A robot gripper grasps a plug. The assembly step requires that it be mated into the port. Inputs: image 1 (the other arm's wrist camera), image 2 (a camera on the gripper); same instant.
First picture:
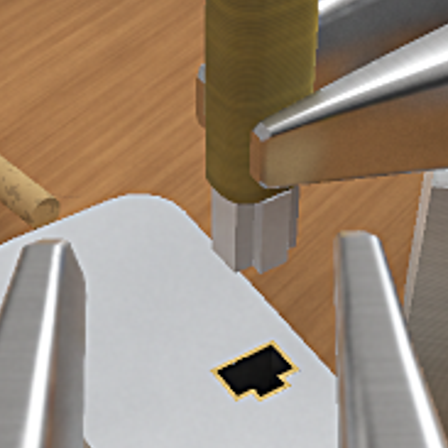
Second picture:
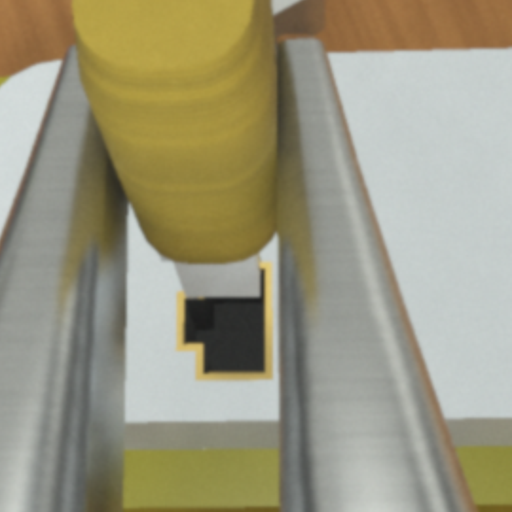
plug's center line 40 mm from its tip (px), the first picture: (261, 31)

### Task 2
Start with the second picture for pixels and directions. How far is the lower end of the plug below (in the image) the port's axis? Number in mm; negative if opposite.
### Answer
-1
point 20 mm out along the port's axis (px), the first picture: (258, 290)
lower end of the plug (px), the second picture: (223, 235)
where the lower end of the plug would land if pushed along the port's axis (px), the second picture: (242, 315)
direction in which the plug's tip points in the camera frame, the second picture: [0.05, 0.34, 0.94]
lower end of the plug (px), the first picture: (254, 248)
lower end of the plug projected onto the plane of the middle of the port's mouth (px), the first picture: (249, 368)
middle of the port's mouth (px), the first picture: (254, 370)
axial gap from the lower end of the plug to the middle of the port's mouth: 29 mm
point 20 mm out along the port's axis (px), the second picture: (221, 269)

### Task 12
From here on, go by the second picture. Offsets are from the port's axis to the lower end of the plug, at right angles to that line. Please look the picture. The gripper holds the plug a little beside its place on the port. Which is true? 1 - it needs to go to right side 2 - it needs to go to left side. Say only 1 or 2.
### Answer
2

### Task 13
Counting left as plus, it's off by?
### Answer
-1 mm

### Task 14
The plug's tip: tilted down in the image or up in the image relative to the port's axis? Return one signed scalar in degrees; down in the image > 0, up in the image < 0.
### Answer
0

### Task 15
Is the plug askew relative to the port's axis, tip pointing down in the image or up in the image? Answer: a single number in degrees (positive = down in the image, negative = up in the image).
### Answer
0
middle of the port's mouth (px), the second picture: (234, 320)

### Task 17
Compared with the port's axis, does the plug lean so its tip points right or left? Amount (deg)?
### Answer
0°

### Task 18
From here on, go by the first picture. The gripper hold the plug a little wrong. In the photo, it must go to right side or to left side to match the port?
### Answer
Right side

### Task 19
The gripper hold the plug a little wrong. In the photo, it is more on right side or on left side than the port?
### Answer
Left side

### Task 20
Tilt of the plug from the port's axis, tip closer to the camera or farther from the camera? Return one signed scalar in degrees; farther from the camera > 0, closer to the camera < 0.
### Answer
0

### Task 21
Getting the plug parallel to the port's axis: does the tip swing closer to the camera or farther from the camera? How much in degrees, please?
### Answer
0°
